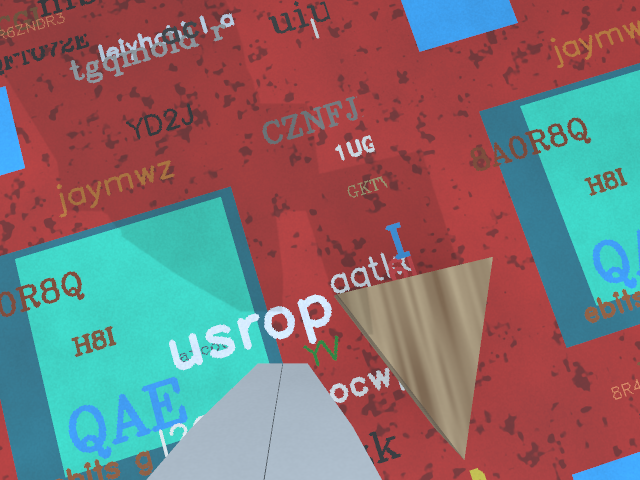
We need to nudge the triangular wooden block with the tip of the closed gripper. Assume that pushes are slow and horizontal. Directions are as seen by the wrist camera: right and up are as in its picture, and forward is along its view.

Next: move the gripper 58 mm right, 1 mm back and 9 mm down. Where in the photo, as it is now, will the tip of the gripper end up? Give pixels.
(486, 415)

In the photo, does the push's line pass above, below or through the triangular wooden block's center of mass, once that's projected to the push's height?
Below it

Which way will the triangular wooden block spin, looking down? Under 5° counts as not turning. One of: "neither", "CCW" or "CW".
CCW

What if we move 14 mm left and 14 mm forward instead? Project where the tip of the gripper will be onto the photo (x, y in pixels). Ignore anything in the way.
(244, 371)

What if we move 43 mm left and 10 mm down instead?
(136, 420)
